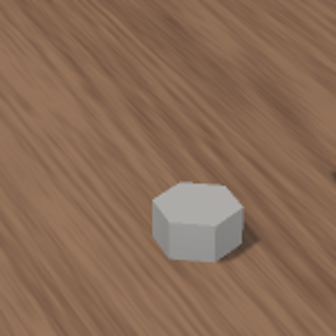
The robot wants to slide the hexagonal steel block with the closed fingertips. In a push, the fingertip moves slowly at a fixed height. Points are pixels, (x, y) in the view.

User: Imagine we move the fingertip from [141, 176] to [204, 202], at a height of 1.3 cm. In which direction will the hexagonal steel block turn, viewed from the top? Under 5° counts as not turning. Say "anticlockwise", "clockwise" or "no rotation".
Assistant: clockwise
